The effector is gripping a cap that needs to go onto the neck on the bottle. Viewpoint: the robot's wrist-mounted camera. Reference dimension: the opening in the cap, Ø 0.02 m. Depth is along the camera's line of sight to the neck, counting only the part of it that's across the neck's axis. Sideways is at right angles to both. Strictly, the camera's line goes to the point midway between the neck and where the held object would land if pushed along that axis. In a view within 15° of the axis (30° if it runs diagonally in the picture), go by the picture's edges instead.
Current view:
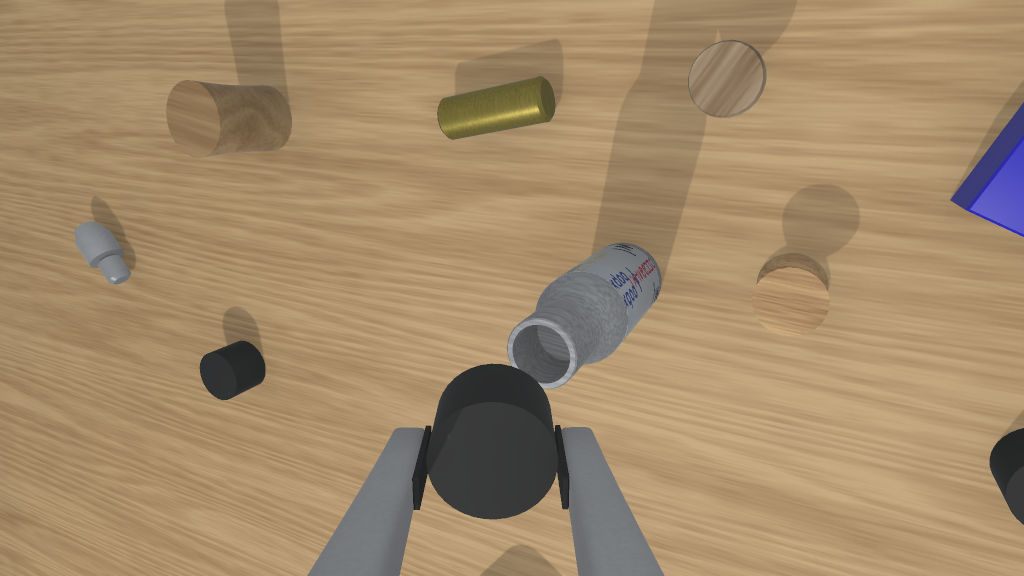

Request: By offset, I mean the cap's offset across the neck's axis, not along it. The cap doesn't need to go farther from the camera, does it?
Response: No, it doesn't.
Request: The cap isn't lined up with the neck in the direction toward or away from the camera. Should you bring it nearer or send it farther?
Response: Nearer
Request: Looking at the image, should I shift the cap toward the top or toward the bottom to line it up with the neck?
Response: Shift it toward the top of the image.
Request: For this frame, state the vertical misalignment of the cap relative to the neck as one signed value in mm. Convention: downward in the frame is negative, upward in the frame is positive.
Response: -3.0 mm
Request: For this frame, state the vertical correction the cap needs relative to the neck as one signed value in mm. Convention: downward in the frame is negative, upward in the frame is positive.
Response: +3.0 mm
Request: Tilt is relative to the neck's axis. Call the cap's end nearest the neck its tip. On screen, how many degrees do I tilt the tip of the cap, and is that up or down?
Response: 18°, down
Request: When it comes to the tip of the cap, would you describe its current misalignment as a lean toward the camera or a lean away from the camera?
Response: Away
